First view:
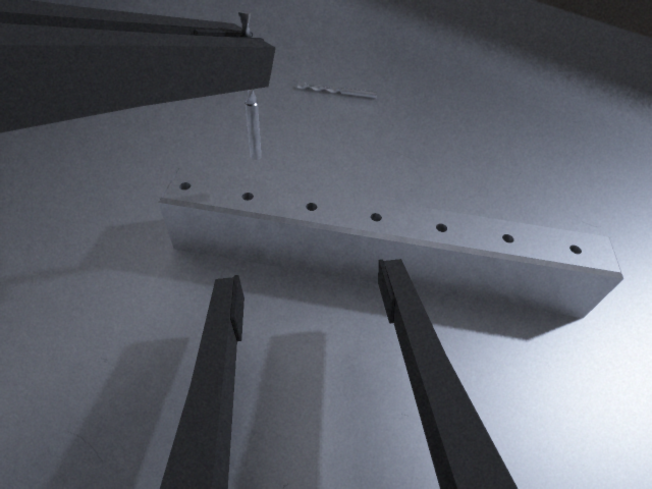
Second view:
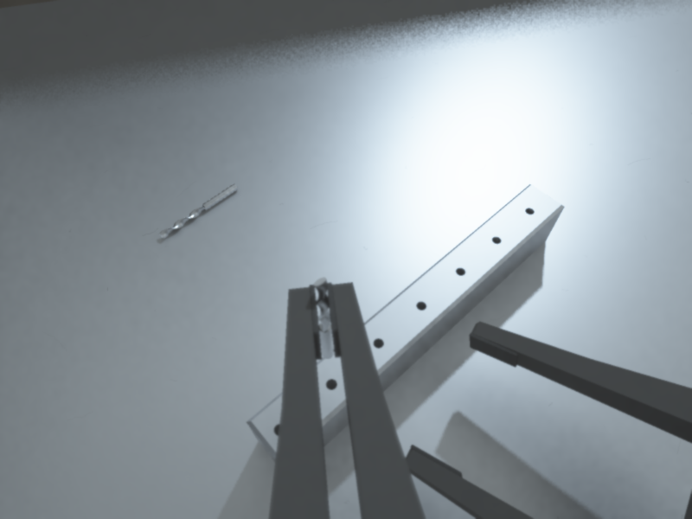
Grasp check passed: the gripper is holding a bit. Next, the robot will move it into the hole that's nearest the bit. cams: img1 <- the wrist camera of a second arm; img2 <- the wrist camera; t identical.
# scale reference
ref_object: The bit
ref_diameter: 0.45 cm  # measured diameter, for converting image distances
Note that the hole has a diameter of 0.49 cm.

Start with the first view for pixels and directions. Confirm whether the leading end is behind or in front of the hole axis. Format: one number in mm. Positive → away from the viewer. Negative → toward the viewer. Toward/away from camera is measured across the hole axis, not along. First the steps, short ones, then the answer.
The first view: leading end at (255,157), hole at (247,196)
The second view: leading end at (327,354), hole at (331,384)
Let g be the gap along the axis, d the offset away from the first view's camera, and s the offset to the right in the first view
s ≈ 4.9 mm
In the first view it looks 15.4 mm out along the axis: 0.72 g + 0.69 d - 0.01 s = 15.4
In the second view it looks -0.2 mm across the axis (right is positive): -0.82 d + 0.58 s = -0.2
Solving: g = 17.9 mm, d = 3.7 mm
So: +3.7

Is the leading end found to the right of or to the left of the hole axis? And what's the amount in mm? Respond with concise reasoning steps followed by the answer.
Leading end at (255,157), hole at (247,196)
Gap along the axis ≈ 17.8 mm
Pushed straight in, it lands at (258,189)
Its miss has a component of 11.4 px to the right
Scale that way ≈ 2.34 px/mm
Offset = 11.4 / 2.34 = 4.9 mm
So: Right, 4.9 mm
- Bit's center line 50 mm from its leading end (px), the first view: (245,31)
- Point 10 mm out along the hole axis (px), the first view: (245,178)
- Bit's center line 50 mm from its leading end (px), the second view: (321,291)
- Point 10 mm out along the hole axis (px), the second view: (330,375)
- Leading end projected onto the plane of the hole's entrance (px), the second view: (329,370)
